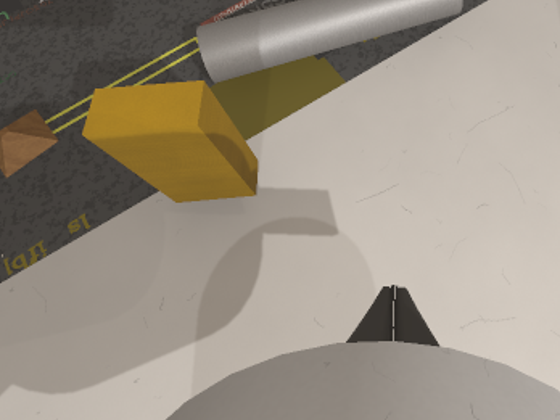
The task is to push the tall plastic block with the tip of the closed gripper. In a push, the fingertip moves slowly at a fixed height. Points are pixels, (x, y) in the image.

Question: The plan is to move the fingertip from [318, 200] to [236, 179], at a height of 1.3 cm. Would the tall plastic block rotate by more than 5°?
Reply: No.
